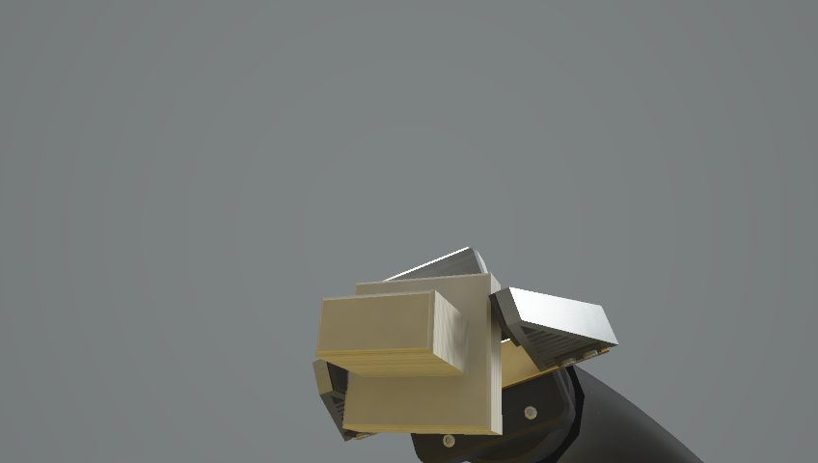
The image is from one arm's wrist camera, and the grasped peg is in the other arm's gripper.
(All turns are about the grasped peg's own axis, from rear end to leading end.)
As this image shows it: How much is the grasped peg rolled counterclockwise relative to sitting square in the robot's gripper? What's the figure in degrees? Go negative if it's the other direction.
-19.0
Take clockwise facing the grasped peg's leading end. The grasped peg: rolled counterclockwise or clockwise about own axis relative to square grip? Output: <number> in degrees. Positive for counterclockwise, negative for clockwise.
-19.0
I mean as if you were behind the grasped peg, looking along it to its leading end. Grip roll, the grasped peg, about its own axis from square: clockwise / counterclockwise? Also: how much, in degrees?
counterclockwise, 19.0 degrees
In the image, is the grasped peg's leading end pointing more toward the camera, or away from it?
toward
